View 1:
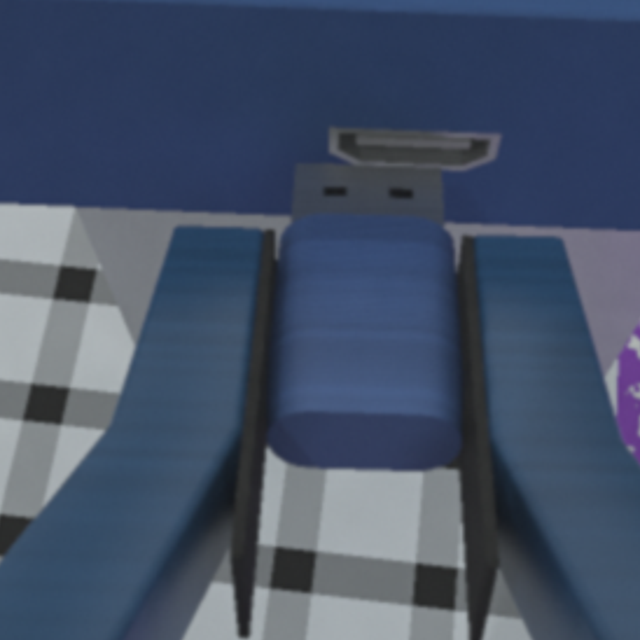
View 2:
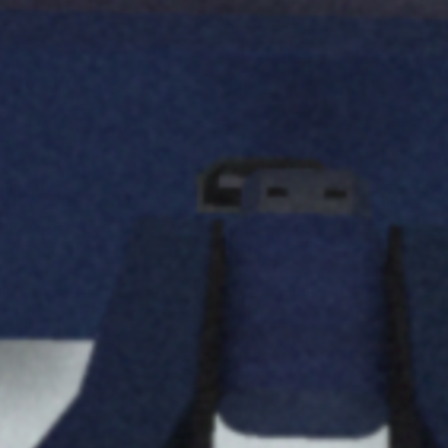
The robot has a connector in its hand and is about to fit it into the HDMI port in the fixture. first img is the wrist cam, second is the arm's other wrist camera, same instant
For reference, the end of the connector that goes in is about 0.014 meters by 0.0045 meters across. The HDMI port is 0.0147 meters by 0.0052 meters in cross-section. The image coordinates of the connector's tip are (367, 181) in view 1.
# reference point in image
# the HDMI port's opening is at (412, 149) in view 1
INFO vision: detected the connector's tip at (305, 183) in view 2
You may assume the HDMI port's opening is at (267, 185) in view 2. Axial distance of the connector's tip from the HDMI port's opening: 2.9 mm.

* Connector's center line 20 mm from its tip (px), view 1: (365, 333)
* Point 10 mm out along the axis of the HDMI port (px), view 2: (266, 220)
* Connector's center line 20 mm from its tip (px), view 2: (304, 317)
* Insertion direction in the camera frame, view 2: [0.01, -0.43, 0.90]
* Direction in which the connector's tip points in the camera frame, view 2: [0.03, -0.71, 0.71]
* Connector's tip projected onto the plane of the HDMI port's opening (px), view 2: (305, 173)
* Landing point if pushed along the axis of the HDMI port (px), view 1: (368, 156)
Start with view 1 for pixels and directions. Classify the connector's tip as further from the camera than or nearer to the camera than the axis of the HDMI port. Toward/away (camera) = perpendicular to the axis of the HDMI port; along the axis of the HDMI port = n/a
Further
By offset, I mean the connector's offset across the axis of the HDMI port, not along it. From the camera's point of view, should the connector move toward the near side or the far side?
Toward the near side.
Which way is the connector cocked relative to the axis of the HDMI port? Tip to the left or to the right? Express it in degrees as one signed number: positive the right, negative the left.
-1
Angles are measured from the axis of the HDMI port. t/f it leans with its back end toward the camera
true
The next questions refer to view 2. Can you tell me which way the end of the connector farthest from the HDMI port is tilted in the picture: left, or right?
Left
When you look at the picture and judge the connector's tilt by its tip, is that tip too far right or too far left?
The tip is too far right.
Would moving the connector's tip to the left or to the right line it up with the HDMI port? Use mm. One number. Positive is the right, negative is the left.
-4.3
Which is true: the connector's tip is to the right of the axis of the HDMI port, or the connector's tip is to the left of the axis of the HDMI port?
Right
